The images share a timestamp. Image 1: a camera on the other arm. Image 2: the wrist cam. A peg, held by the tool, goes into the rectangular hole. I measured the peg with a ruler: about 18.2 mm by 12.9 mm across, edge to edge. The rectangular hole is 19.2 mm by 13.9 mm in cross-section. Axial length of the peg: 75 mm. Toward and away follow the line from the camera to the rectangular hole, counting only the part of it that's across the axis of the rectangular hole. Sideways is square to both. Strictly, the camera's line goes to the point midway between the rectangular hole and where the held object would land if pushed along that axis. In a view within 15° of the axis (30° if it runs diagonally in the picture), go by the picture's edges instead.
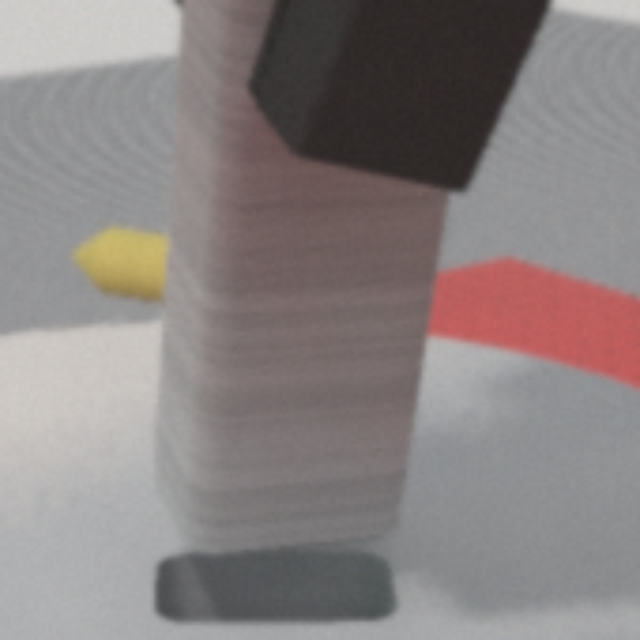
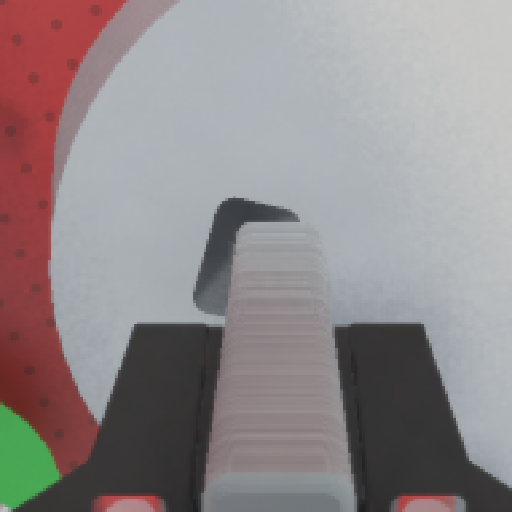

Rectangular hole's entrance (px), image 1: [274, 586]
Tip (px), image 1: [274, 513]
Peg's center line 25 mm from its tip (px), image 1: [304, 224]
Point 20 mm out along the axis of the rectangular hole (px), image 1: [275, 343]
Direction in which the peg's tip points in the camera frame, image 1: [-0.09, 0.78, 0.62]
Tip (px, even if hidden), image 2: [278, 276]
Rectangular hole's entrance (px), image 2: [246, 261]
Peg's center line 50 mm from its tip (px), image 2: [278, 433]
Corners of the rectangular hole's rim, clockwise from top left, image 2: [220, 193], [305, 213], [272, 326], [188, 309]
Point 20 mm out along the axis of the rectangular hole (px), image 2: [271, 304]
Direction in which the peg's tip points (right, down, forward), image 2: [0.00, -0.28, 0.96]
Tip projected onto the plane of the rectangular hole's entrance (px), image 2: [273, 268]
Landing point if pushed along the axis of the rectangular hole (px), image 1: [274, 564]

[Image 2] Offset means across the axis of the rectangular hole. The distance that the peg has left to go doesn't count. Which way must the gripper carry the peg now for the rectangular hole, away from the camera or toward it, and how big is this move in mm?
Toward the camera, 3.2 mm.

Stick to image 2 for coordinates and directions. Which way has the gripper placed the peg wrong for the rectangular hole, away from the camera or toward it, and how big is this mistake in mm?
Away from the camera, 3.2 mm.

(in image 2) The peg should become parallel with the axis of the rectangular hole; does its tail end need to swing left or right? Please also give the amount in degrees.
Right, 11°

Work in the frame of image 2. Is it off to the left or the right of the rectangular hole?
right

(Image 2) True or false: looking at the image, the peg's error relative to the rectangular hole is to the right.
True

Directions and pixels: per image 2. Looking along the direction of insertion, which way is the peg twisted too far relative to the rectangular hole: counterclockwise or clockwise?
counterclockwise
